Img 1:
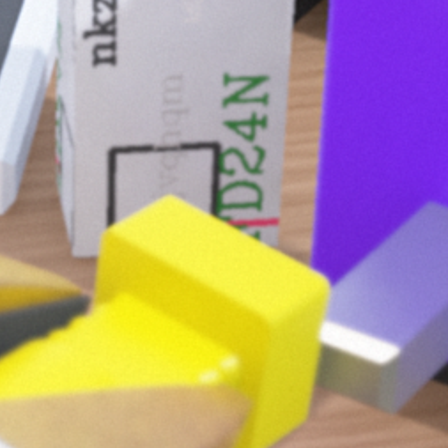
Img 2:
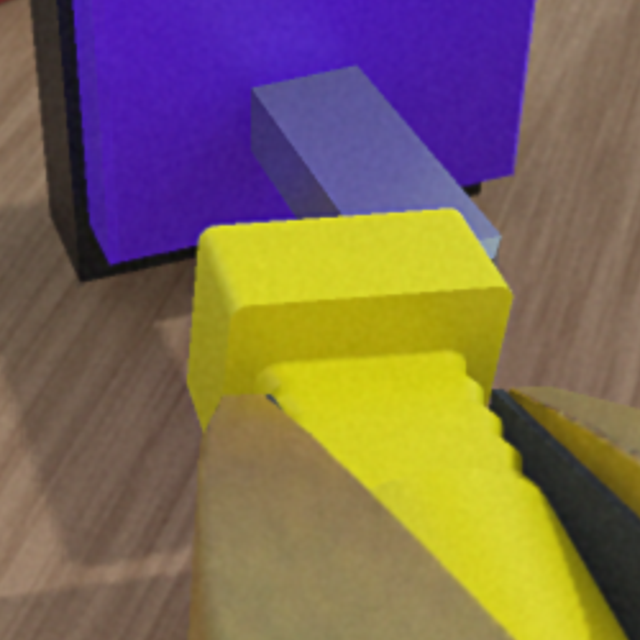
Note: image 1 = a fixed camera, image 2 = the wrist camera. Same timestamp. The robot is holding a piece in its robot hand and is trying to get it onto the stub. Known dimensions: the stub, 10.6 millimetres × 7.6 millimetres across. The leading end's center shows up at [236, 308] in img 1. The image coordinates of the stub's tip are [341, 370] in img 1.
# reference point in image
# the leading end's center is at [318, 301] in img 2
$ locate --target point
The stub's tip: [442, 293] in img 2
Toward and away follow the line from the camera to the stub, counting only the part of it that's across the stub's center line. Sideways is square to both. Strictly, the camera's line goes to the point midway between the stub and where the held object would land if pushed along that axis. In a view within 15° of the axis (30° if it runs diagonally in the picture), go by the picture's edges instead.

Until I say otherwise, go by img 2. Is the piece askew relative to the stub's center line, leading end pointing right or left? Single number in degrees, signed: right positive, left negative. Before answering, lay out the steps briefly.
Leading end at [318, 301]
20 mm back along its center line: [411, 495]
If it were straight, that would be at [442, 493]
The difference has a component of 25.9 px left
At about 14.92 px/mm, that's 25.9 / 14.92 = 1.7 mm
Its back end leans asin(1.7 / 20) = 5° that way, so its leading end points right
Final answer: 5
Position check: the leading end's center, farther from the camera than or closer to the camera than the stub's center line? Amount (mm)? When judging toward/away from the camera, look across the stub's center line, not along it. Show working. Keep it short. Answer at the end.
Img 2: leading end at [318, 301], stub at [442, 293]
Img 1: leading end at [236, 308], stub at [341, 370]
Let g be the gap along the axis, d the offset away from img 2's camera, and s the offset to the right in img 2
s ≈ -8.4 mm
In img 2 it looks -4.5 mm out along the axis: 0.77 g + 0.64 d + 0.03 s = -4.5
In img 1 it looks -11.4 mm across the axis (down is positive): 0.87 d + 0.5 s = -11.4
Solving: g = 1.4 mm, d = -8.3 mm
Final answer: closer, 8.3 mm
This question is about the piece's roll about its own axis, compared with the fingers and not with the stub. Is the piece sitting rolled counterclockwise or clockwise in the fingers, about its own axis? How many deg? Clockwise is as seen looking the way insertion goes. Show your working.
Across its leading end, its midline runs from [191, 311] to [445, 291]
Square in the fingers, that would run from [192, 304] to [444, 298]
So it's rolled about 4° counterclockwise
Final answer: counterclockwise, 4°
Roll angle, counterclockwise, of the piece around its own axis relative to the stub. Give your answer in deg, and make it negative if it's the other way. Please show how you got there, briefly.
Across its leading end, its midline runs from [191, 311] to [445, 291]
Matched to the stub, that would run from [191, 319] to [446, 283]
So it's rolled about 5° clockwise
Final answer: -5
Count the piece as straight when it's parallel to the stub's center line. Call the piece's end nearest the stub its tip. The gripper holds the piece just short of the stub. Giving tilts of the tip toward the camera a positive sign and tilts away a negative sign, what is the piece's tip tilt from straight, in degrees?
-4°
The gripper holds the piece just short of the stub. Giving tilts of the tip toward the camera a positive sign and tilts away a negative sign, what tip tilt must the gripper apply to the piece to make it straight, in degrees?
+4°
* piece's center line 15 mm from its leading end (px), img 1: [137, 371]
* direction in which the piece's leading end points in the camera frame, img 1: [0.65, -0.40, 0.65]
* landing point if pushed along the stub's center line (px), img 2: [311, 290]
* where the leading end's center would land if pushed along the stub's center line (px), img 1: [243, 302]
